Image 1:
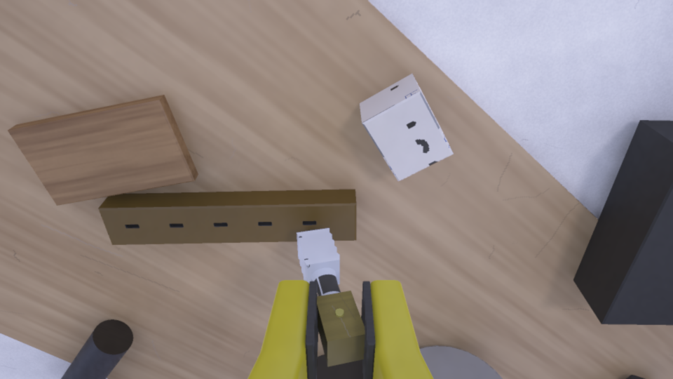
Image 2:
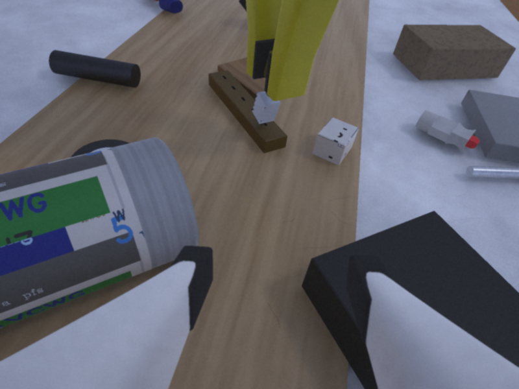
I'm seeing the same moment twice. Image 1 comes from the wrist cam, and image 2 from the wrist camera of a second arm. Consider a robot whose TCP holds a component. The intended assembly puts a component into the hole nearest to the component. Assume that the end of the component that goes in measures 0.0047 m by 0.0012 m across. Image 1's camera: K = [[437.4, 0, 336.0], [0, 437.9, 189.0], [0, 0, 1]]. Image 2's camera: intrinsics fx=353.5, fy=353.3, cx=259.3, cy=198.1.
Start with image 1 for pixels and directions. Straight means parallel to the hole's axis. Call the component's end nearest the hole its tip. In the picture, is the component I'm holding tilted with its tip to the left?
Yes

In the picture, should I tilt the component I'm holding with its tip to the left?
No

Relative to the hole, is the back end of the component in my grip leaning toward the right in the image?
Yes

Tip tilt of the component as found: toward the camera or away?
As found, the tip is tilted 2° away from the camera.

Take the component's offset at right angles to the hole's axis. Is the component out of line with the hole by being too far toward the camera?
No

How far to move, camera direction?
3.2 mm toward the camera.
